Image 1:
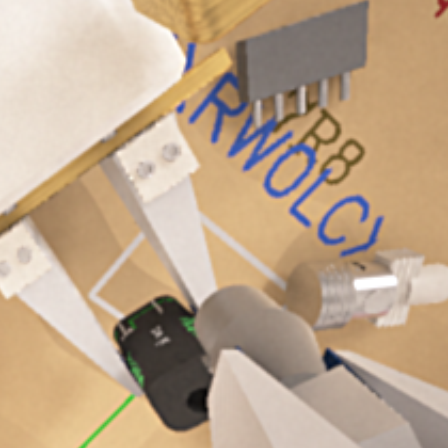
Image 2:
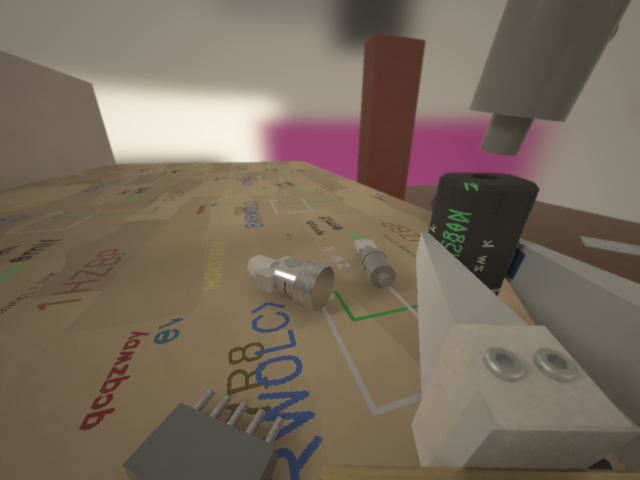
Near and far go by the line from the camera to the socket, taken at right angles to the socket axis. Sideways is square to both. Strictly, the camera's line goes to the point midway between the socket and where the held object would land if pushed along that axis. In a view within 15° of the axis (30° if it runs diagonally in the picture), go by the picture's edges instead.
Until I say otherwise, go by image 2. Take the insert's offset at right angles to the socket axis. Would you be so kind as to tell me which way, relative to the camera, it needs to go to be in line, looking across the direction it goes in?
Away from the camera
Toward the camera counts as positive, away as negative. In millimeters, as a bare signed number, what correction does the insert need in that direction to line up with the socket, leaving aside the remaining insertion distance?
-33.9
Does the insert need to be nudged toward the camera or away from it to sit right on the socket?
Away from it
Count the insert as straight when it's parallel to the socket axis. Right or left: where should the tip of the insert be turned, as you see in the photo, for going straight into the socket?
right
